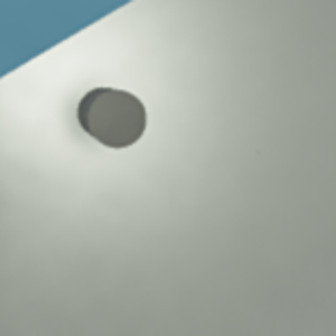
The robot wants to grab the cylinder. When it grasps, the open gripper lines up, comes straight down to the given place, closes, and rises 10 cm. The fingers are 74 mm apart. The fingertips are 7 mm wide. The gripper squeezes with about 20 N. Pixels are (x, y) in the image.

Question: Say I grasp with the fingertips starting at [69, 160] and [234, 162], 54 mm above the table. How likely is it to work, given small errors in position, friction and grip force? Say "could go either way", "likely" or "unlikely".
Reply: unlikely
